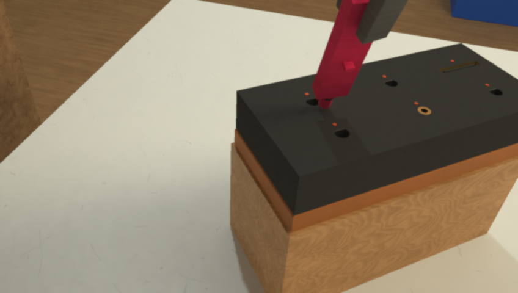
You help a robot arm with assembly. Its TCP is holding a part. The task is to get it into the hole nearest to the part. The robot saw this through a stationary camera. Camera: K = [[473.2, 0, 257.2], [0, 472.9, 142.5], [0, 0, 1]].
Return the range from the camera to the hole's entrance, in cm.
24.9 cm

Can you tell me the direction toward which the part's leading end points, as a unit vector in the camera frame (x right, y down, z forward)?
[-0.11, 0.50, 0.86]

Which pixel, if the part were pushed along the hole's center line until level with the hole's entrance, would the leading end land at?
(323, 108)

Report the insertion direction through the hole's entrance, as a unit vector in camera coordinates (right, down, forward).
[-0.05, 0.77, 0.64]

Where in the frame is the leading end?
(324, 104)

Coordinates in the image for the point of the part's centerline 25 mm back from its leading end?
(336, 73)

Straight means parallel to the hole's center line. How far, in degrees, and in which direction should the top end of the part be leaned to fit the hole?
8° to the left

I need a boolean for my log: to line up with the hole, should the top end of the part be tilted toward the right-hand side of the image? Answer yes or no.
no

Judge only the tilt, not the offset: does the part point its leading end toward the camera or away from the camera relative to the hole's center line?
away

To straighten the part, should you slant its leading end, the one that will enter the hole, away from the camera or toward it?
toward

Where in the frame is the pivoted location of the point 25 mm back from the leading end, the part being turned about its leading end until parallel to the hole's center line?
(331, 60)

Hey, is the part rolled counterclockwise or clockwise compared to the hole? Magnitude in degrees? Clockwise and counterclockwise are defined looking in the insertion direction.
Unclear from this view: somewhere between 31° clockwise and 3° counterclockwise. I'd look again from closer, or from another side.

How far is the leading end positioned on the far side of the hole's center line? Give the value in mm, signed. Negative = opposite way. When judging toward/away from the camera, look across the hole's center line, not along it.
-4.9

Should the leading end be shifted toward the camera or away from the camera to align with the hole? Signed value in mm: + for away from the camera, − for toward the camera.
4.9

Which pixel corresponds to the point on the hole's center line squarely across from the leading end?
(313, 97)

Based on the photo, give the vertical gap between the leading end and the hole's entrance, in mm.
2.6

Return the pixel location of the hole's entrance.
(312, 101)
